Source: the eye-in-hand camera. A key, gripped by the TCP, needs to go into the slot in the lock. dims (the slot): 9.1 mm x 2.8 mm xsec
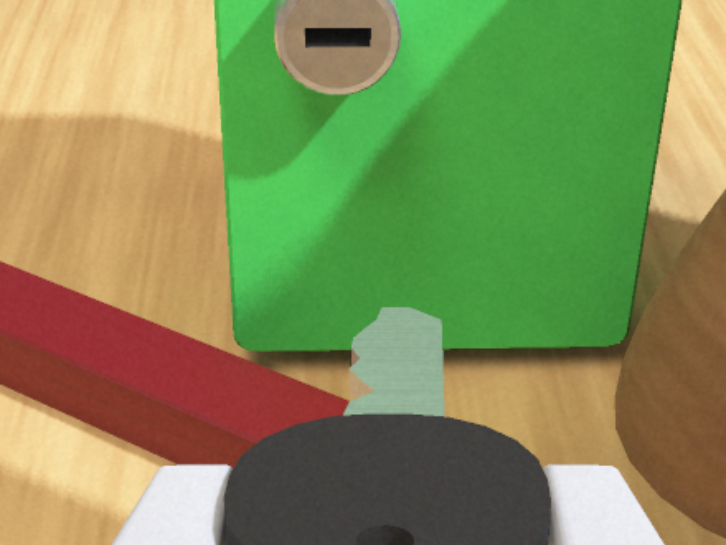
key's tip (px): (395, 319)
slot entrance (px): (337, 37)
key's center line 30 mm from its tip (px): (389, 474)
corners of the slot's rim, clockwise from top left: (304, 27), (371, 27), (370, 47), (305, 47)
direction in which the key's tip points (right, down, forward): [0.02, -0.48, 0.88]
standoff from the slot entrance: 70.7 mm
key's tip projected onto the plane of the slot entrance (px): (364, 35)
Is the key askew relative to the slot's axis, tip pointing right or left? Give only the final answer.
right
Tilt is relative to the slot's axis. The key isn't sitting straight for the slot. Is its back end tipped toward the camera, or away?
Toward
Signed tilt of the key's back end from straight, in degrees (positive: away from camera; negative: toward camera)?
-10°
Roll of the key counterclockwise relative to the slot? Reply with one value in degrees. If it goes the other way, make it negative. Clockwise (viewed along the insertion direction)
1
